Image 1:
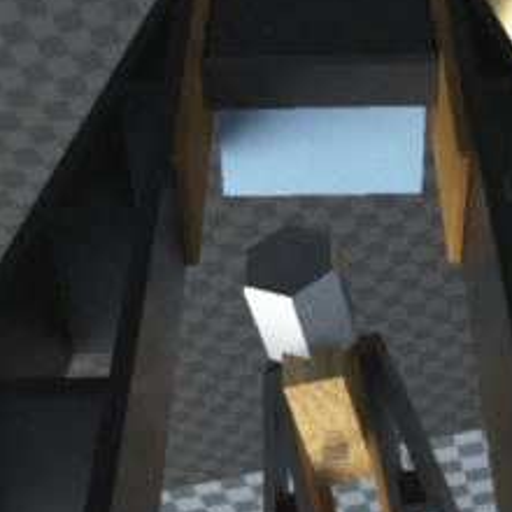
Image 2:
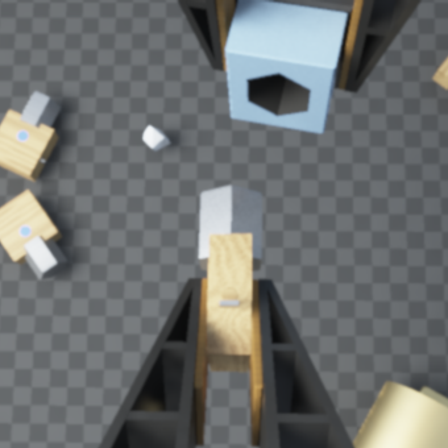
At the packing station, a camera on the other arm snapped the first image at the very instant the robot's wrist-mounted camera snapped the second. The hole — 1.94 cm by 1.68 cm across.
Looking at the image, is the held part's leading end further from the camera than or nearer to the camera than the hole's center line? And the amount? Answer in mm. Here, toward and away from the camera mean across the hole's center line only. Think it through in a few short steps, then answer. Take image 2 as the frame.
Image 2: tip at [231, 199], hole at [278, 95]
Image 1: tip at [288, 260], hole at [321, 128]
Let g be the gap along the axis, d the offset away from image 2's camera, and s the offset to the right in image 2
s ≈ -5.4 mm
In image 2 it looks 27.0 mm out along the axis: 0.83 g + 0.55 d + 0.01 s = 27.0
In image 1 it looks 21.6 mm out along the axis: 0.78 g - 0.62 d - 0.08 s = 21.6
Solving: g = 30.1 mm, d = 3.7 mm
Final answer: 3.7 mm further

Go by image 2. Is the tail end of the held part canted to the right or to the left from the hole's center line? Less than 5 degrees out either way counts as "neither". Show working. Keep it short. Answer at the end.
Tip at [231, 199]
30 mm back along its center line: [229, 311]
If it were straight, that would be at [204, 308]
The difference has a component of 25.4 px to the right
At about 4.04 px/mm, that's 25.4 / 4.04 = 6.3 mm
Its tail end leans asin(6.3 / 30) = 12° that way, so its tip points to the left
Final answer: right

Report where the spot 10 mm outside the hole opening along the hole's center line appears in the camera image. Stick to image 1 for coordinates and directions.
[322, 179]

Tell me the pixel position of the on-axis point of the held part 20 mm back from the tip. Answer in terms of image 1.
[315, 337]

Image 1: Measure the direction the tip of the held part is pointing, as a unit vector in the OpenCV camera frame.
[-0.22, -0.81, -0.55]

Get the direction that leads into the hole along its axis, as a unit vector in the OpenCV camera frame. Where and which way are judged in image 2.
[0.23, -0.95, 0.23]

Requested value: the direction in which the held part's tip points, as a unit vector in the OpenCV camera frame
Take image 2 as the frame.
[0.02, -0.97, 0.23]

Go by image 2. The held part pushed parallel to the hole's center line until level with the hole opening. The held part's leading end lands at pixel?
[256, 98]

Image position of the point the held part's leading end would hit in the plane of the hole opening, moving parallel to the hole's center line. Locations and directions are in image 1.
[282, 116]

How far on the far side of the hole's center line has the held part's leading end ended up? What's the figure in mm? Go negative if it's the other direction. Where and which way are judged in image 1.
3.1
